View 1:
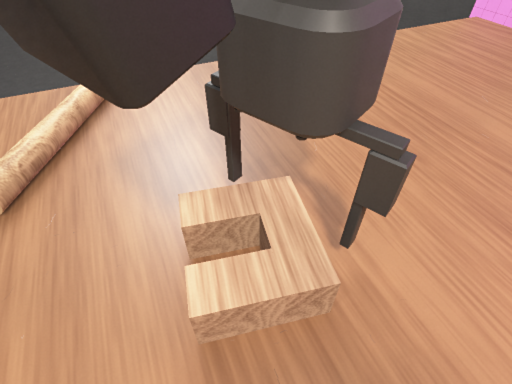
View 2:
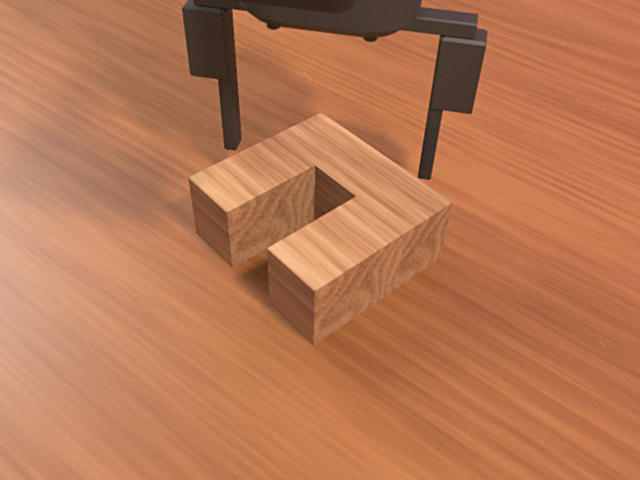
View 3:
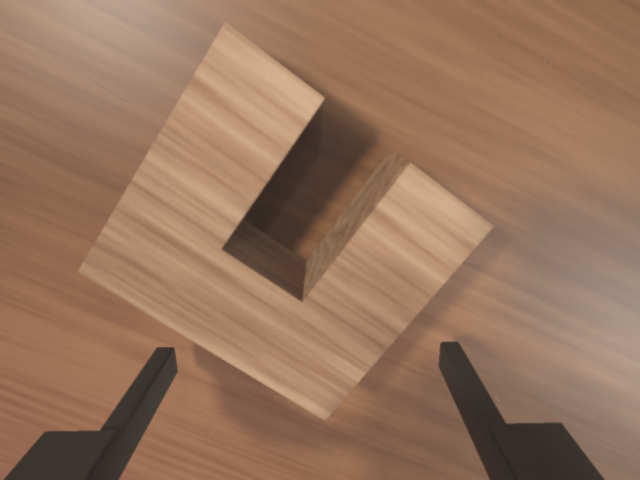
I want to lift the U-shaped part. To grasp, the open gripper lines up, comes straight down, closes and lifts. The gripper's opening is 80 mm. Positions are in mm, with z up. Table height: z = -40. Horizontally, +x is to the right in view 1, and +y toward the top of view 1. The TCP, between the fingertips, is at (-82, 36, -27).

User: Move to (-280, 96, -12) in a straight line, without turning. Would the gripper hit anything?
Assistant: Yes.
